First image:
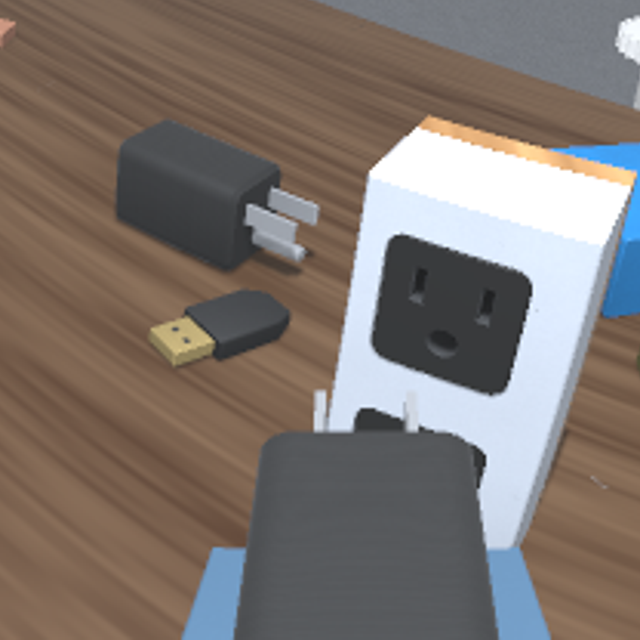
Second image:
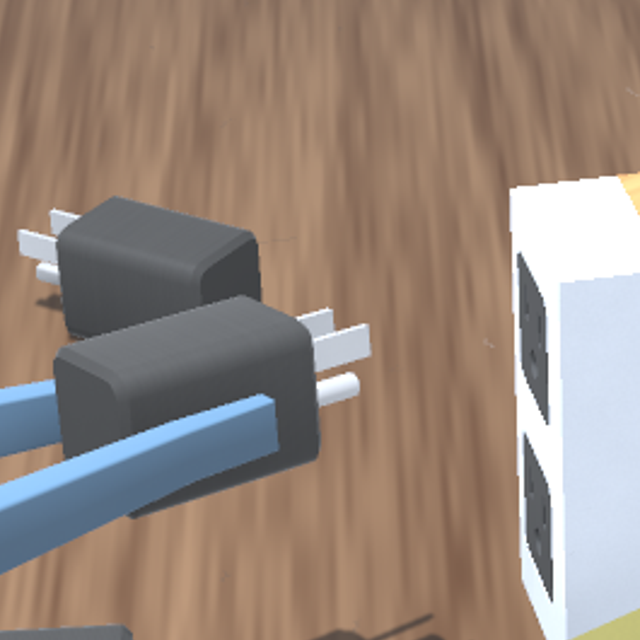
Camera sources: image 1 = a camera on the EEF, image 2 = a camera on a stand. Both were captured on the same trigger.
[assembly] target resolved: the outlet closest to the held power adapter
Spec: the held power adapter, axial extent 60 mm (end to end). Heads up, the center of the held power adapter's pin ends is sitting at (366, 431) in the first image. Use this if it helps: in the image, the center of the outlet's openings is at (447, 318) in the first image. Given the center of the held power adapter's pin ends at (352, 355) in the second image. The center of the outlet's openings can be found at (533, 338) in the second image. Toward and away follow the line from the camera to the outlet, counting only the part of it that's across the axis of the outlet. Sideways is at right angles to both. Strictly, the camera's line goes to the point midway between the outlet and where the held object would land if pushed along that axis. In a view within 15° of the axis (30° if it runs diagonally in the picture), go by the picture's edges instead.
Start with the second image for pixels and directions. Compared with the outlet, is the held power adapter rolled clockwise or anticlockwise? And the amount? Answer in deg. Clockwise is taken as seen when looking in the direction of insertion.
8° anticlockwise
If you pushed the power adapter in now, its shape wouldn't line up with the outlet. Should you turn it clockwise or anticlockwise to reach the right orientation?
Turn it clockwise.
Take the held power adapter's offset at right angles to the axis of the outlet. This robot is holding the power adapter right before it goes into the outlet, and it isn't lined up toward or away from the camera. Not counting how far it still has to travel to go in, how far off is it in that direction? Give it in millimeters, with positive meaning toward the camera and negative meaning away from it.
+1.8 mm
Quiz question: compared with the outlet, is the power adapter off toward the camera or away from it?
Toward it
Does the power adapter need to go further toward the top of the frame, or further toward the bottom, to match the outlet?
Further toward the bottom
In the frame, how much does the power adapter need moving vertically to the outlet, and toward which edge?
1.1 mm, toward the bottom edge
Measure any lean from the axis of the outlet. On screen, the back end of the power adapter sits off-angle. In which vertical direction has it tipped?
Down
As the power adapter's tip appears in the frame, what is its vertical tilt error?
Tip tilted up
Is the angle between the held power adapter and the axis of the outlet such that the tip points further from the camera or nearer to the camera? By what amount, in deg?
23° further
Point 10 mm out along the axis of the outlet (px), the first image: (426, 347)
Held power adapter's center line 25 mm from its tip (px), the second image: (245, 388)
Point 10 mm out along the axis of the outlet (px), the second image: (484, 344)
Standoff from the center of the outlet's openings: 36.8 mm
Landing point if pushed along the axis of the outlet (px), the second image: (533, 332)
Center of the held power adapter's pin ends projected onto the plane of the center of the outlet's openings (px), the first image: (454, 312)
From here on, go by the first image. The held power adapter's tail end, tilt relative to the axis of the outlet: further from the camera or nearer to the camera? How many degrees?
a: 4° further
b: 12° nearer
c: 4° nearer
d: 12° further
b
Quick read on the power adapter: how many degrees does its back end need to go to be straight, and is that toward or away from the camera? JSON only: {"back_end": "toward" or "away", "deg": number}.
{"back_end": "away", "deg": 12}
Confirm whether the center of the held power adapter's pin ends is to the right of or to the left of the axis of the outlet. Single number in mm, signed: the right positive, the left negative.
0.4
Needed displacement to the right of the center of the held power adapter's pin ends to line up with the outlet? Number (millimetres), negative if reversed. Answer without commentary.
-0.4
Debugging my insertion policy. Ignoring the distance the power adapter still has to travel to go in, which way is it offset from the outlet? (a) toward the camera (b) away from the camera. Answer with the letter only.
a
